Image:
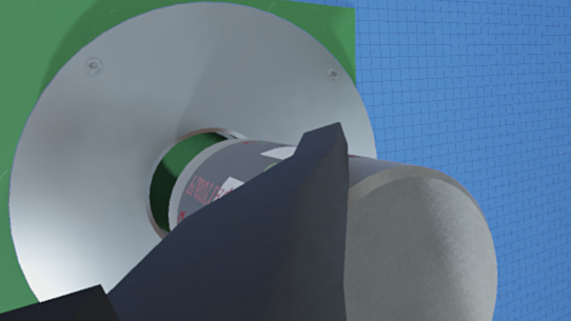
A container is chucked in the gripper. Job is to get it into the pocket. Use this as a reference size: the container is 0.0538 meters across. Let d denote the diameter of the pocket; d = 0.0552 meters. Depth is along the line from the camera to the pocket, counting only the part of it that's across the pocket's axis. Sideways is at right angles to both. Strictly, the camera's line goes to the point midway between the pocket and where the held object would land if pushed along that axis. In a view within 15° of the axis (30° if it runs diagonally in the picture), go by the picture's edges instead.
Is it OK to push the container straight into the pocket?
Yes. It's lined up and straight, so guide it straight in.

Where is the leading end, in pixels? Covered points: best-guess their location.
(238, 205)

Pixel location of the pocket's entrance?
(212, 191)

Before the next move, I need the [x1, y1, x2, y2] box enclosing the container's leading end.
[173, 143, 294, 269]

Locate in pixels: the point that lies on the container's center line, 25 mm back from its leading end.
(261, 218)

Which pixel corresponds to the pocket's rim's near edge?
(160, 162)

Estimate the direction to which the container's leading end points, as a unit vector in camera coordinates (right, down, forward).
[-0.50, -0.01, 0.87]

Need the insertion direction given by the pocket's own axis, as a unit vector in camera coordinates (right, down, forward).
[-0.50, -0.01, 0.87]

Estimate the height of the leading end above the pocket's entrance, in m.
0.0366

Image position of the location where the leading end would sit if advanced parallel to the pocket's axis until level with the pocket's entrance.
(212, 191)
